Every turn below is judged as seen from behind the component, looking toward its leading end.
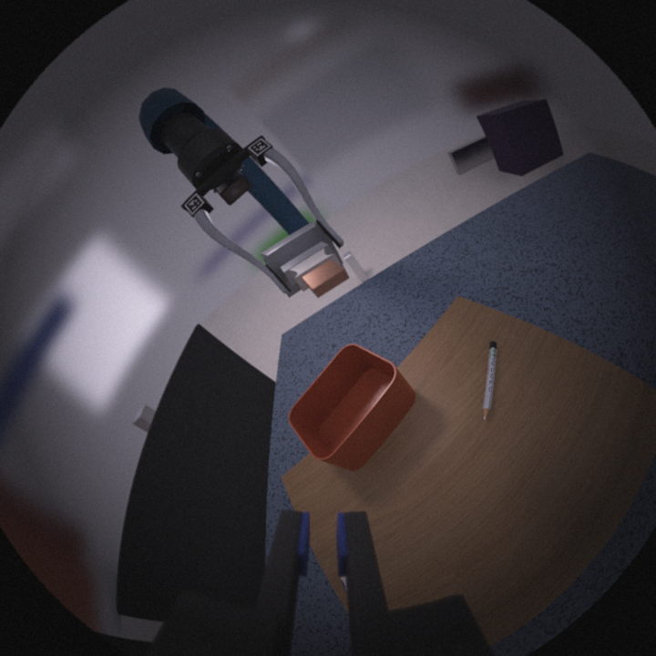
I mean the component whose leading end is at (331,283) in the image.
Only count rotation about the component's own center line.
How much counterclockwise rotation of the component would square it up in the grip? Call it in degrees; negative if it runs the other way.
-10
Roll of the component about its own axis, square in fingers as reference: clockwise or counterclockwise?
Counterclockwise
